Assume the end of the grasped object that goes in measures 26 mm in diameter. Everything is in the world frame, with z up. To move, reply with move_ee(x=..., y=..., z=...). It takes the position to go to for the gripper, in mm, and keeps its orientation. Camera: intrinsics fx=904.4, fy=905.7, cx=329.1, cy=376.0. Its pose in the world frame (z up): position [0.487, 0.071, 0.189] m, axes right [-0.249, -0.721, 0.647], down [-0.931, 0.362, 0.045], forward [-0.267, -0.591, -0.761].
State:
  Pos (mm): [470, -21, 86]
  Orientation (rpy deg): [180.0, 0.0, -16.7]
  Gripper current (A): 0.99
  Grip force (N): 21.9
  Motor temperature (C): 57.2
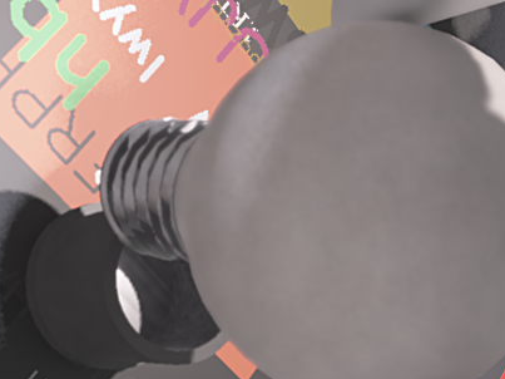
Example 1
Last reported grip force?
21.9 N

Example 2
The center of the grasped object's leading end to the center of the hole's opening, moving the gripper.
move_ee(x=451, y=-22, z=82)
